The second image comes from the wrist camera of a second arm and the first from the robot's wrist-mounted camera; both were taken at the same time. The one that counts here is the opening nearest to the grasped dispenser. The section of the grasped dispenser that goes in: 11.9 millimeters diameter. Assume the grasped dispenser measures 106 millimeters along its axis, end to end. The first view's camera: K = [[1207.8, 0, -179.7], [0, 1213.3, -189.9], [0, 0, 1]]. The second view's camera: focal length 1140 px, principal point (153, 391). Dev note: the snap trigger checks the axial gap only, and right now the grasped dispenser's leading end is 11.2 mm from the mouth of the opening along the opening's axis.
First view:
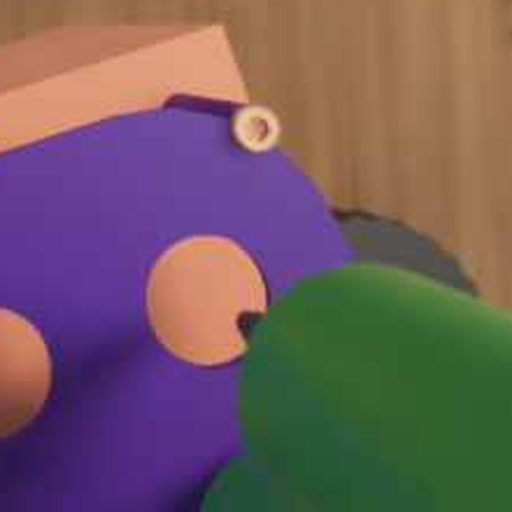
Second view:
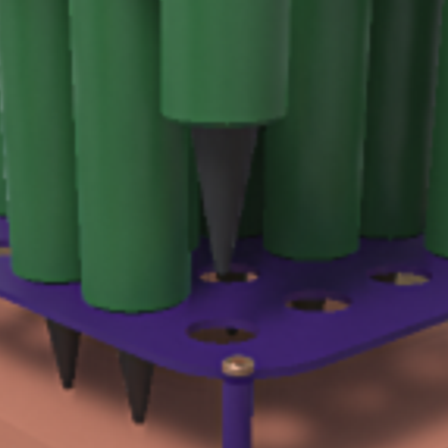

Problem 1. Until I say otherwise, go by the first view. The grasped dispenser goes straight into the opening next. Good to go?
Yes. It's lined up and straight, so guide it straight in.
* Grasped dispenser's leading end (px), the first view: (247, 323)
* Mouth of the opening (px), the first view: (209, 301)
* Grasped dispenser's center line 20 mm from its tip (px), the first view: (332, 380)
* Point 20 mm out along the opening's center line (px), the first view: (280, 349)
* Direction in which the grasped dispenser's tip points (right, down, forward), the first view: [0.00, 0.18, 0.98]
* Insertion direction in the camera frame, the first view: [0.00, 0.18, 0.98]
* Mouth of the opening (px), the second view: (222, 330)
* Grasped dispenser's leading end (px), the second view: (222, 271)
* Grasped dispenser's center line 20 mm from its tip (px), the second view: (223, 157)
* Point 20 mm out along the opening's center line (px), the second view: (223, 221)
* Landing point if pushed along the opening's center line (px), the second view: (222, 331)
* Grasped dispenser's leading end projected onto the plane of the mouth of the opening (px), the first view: (210, 298)
